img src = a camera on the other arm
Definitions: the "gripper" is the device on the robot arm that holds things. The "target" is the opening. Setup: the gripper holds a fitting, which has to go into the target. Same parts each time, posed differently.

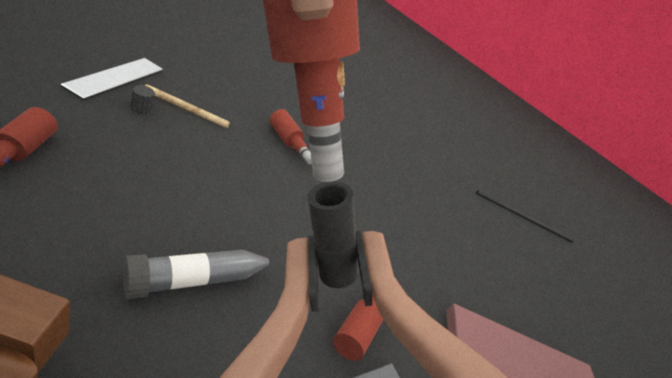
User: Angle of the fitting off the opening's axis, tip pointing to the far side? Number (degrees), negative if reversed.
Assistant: -9
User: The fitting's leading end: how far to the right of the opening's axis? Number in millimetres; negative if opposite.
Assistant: 0.1
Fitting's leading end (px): (328, 174)

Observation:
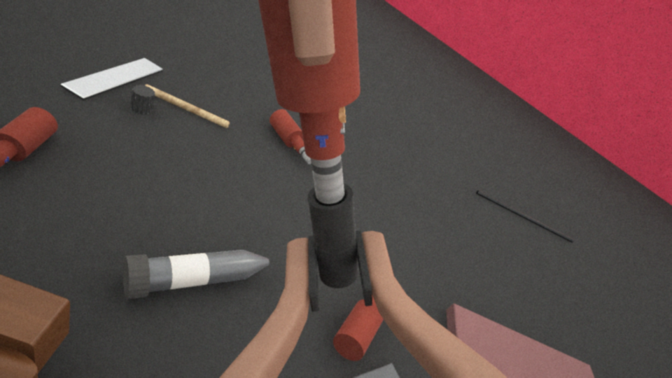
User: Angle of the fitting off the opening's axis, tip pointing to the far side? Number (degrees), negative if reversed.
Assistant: 0
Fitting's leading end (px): (330, 195)

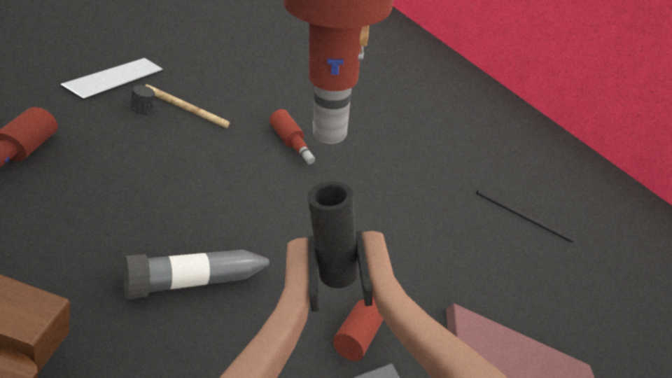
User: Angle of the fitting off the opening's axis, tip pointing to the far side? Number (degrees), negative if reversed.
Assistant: 11
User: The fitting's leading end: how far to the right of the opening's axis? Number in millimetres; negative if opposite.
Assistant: 1.4
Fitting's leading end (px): (330, 133)
